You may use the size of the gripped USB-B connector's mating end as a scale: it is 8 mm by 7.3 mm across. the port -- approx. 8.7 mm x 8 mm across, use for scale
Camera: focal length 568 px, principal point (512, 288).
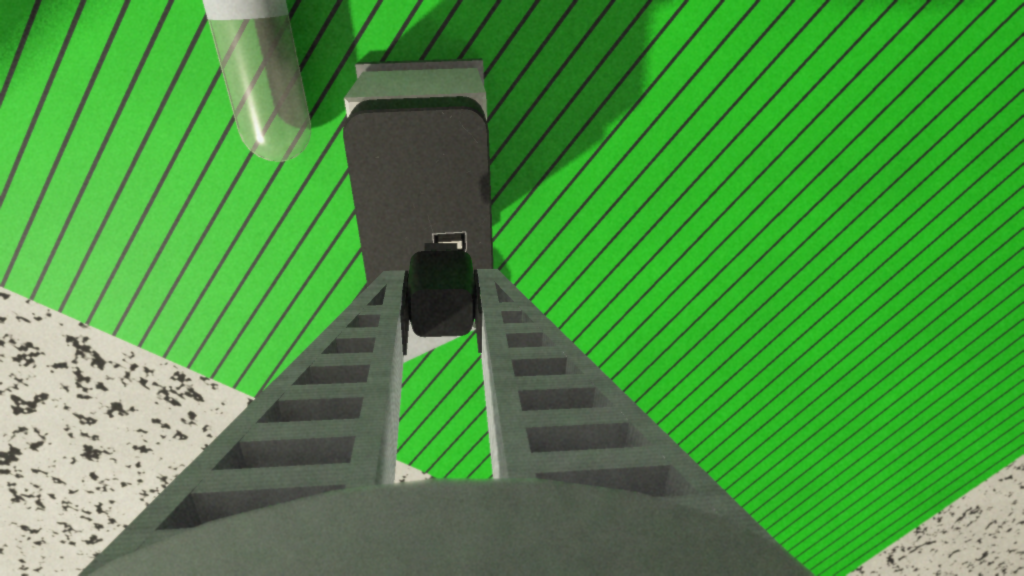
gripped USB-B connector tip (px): (441, 256)
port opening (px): (450, 246)
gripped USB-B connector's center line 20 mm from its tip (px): (441, 289)
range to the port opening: 16.0 cm
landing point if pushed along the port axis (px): (441, 231)
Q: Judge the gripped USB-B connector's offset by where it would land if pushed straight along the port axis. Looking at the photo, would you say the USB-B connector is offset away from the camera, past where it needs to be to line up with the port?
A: No
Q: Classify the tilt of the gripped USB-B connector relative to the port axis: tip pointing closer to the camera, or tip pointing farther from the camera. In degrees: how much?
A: 5° farther
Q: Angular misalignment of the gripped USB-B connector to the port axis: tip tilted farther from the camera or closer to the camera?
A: farther
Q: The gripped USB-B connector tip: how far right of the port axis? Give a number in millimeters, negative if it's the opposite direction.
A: -2.4
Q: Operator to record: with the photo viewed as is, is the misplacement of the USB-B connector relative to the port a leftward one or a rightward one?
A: Leftward
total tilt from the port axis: 5°
